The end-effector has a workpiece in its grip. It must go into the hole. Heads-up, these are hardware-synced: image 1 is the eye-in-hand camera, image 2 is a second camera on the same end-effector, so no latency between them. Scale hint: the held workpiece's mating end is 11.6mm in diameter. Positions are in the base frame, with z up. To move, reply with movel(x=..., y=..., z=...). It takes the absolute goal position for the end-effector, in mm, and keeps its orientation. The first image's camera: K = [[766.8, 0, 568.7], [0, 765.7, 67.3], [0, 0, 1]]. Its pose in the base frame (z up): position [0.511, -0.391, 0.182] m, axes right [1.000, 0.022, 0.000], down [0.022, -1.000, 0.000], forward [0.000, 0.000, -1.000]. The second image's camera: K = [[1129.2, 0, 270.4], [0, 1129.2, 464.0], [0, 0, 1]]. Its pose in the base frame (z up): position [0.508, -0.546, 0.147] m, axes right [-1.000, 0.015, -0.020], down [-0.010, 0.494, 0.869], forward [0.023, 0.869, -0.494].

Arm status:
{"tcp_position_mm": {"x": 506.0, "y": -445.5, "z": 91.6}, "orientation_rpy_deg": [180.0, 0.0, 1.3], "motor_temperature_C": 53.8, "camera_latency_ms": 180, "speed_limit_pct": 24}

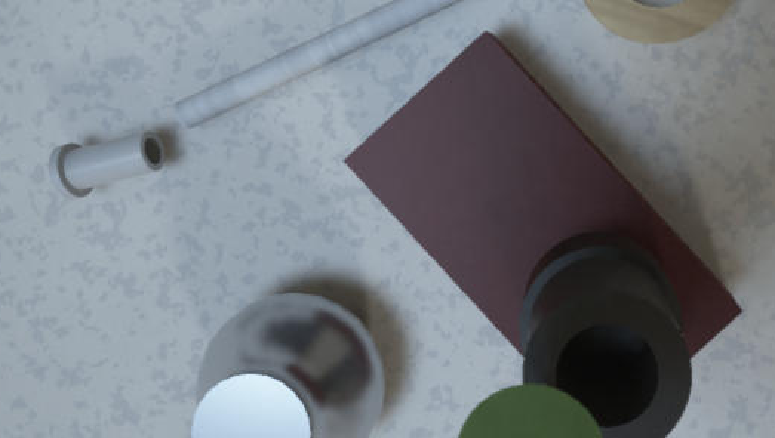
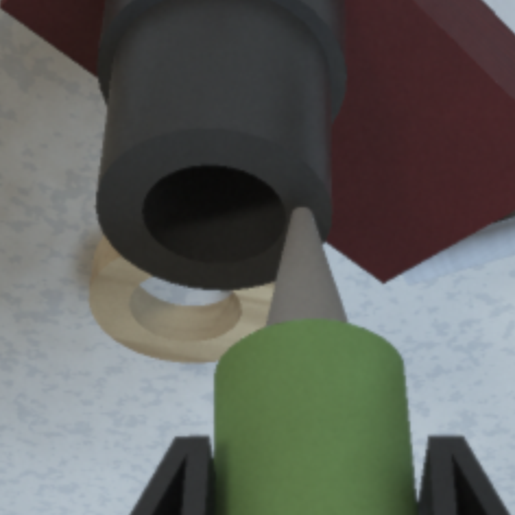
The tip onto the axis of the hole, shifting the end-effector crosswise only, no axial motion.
movel(x=516.5, y=-443.4, z=91.6)
